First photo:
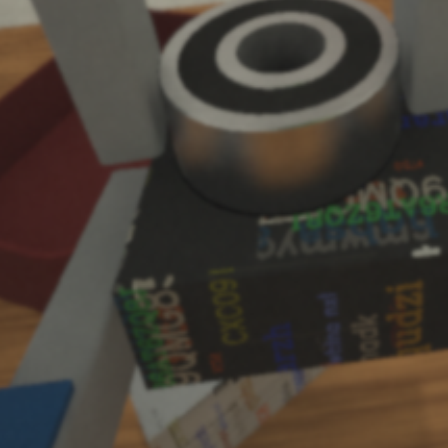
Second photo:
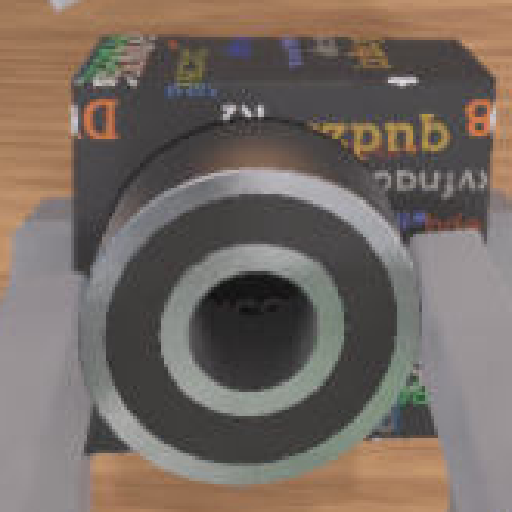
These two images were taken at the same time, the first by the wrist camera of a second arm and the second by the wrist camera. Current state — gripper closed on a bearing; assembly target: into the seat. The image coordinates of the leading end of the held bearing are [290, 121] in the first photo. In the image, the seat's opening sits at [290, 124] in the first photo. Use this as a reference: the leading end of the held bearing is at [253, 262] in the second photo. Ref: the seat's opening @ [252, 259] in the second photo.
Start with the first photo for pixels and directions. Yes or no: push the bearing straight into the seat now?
Yes. It's lined up and straight, so guide it straight in.
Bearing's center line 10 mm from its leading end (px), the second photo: [253, 299]
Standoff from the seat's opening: 0.8 mm
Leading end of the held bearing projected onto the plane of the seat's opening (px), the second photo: [253, 259]
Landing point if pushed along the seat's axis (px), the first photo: [290, 124]
